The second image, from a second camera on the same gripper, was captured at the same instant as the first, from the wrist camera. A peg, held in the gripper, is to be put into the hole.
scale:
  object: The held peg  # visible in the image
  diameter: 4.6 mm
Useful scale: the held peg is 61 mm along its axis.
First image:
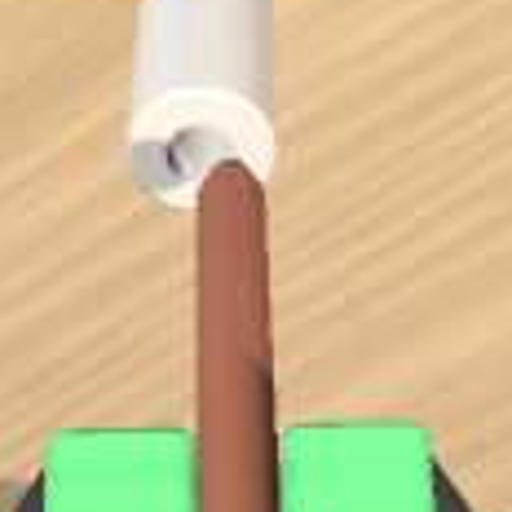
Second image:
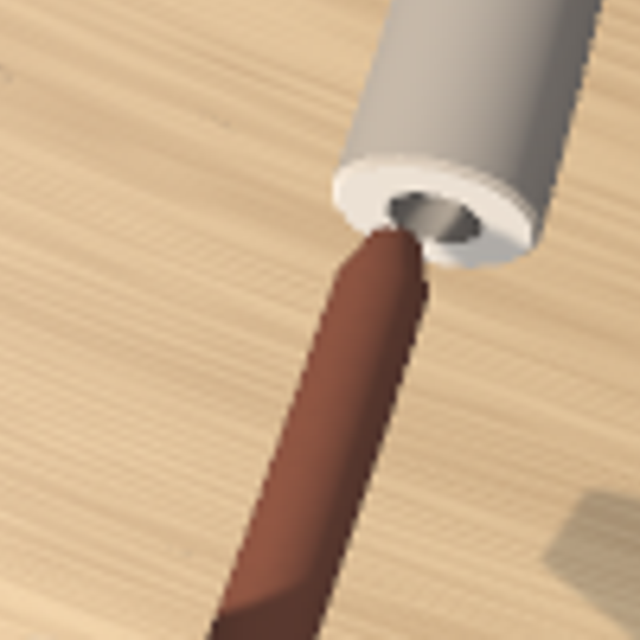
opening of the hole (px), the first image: (200, 154)
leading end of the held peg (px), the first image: (230, 172)
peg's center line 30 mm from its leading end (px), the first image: (238, 492)
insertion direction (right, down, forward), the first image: [-0.01, -0.73, 0.68]
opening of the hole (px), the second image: (434, 218)
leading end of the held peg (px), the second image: (397, 239)
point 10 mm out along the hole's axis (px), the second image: (379, 393)
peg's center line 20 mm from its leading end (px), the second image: (274, 604)
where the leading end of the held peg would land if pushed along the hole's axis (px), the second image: (410, 197)
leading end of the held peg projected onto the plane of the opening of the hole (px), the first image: (230, 152)
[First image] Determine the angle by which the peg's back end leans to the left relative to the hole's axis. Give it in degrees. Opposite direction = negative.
-1
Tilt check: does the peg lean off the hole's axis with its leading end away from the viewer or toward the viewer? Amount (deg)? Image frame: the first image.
toward, 1°
